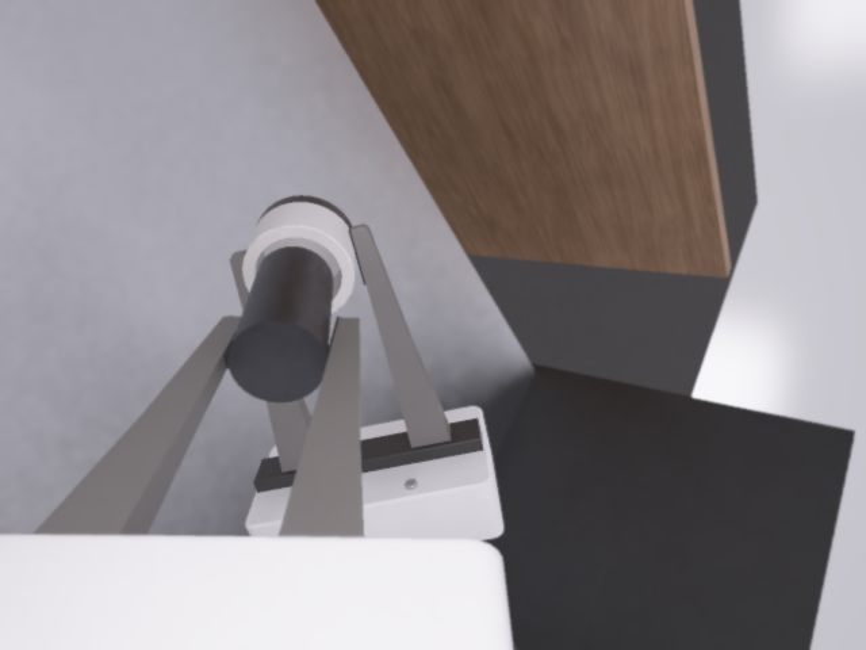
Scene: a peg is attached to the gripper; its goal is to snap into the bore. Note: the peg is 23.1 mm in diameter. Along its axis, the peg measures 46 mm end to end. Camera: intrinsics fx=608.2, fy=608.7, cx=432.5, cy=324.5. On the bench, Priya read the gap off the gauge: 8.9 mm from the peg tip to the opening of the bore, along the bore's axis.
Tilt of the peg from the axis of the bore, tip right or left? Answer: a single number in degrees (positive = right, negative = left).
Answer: 0

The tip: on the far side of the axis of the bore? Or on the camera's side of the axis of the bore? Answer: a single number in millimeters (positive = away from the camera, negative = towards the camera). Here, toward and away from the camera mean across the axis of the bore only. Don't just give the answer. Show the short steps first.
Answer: Tip at [295, 281], bore at [298, 276]
Gap along the axis ≈ 8.9 mm
Pushed straight in, it lands at [298, 267]
Its miss has a component of 8.4 px towards the camera
Scale that way ≈ 2.73 px/mm
Offset = 8.4 / 2.73 = 3.1 mm
=> -3.1

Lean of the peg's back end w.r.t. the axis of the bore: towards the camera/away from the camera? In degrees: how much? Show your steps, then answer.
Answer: Tip at [295, 281]
30 mm back along its center line: [285, 330]
If it were straight, that would be at [282, 339]
The difference has a component of 9.0 px towards the camera
At about 3.09 px/mm, that's 9.0 / 3.09 = 2.9 mm
Its back end leans asin(2.9 / 30) = 6° that way, so its tip points away from the camera
=> Towards, 6°
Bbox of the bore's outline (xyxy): [255, 237, 342, 312]
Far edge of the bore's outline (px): [291, 310]
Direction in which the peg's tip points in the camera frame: [-0.11, -0.49, 0.87]
